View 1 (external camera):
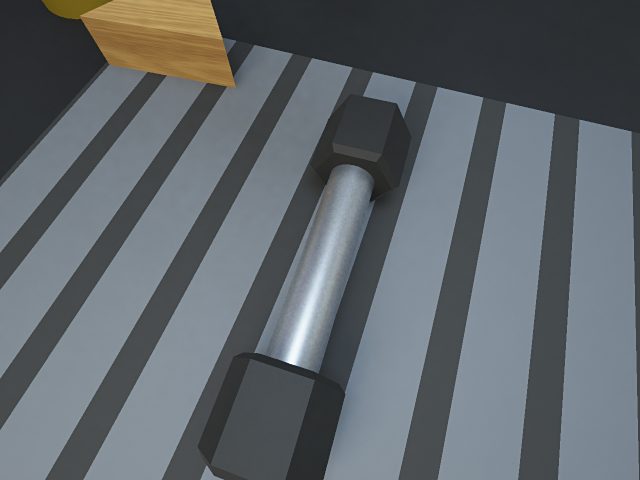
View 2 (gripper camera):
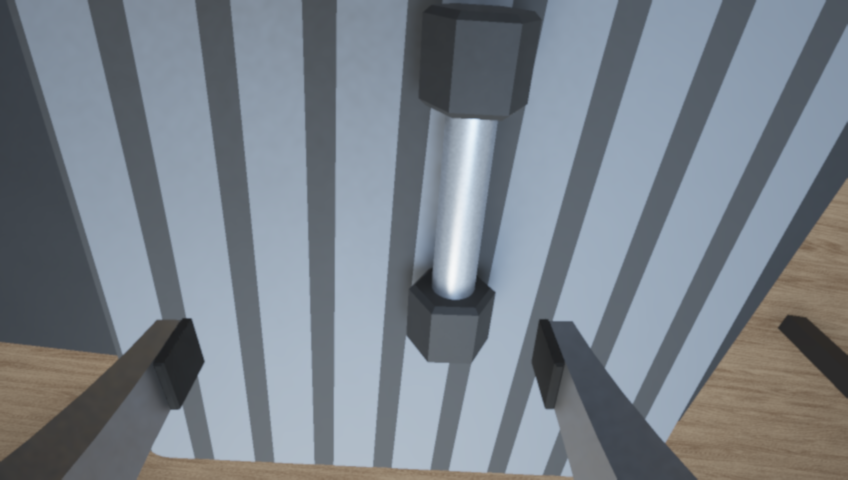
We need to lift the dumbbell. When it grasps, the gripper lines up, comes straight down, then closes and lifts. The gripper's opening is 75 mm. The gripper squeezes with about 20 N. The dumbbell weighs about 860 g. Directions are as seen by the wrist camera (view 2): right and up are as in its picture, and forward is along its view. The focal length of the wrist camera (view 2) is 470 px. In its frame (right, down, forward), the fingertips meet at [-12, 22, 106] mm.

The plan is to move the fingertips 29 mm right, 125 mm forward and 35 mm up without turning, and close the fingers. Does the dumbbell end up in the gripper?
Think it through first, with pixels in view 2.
Open fingertips: [381, 212] and [534, 214]
Their height above the table: 31 mm
Way in: clear.
The fingers overlap it by 3 mm from their tips.
They meet a corner or a slope.
That's too steep for friction to hold.
Answer: No.

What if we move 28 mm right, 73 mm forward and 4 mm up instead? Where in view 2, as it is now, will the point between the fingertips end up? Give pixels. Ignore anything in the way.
[465, 287]

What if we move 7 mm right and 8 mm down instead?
[398, 375]
